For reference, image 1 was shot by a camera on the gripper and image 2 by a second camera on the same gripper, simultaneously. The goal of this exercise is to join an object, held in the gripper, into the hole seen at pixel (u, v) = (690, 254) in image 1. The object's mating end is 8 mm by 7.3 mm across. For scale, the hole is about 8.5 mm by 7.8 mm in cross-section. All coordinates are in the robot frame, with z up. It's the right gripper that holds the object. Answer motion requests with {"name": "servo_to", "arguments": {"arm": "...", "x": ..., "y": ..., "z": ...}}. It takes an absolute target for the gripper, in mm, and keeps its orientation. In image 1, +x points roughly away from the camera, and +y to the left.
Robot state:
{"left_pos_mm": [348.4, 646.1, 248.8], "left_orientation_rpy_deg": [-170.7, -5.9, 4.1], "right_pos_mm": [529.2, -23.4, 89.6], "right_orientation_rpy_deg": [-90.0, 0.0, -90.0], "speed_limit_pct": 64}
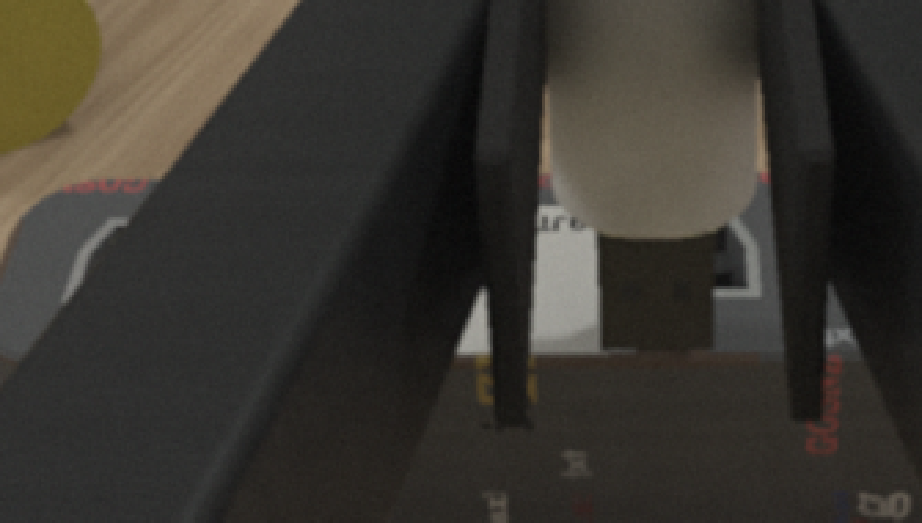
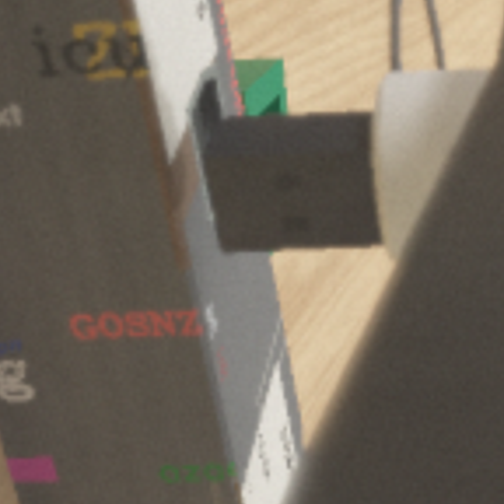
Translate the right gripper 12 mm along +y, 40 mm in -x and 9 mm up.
{"name": "servo_to", "arguments": {"arm": "right", "x": 489.2, "y": -11.4, "z": 98.6}}

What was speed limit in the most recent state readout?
64%
